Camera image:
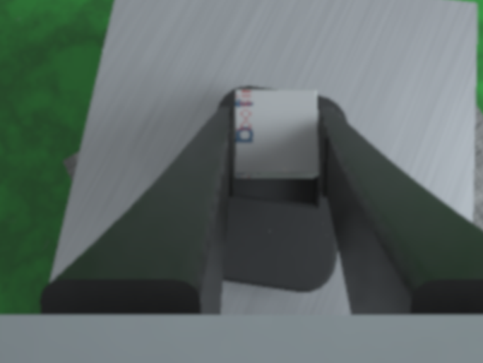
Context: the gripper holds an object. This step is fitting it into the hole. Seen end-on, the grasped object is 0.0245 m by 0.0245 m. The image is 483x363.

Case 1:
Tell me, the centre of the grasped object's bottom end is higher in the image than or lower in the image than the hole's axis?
Higher
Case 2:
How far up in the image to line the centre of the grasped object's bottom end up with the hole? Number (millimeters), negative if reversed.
-4.9
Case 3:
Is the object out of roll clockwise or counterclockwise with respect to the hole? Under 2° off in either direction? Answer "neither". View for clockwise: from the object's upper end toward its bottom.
Counterclockwise
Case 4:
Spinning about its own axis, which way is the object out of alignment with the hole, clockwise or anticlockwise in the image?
It's out anticlockwise.
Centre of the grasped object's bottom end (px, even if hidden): (273, 140)
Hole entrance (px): (278, 155)
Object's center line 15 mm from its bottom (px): (275, 134)
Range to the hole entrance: 19.9 cm
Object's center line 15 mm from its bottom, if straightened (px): (275, 134)
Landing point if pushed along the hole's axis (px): (273, 141)
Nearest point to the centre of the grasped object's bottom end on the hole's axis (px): (278, 155)
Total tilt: 0°
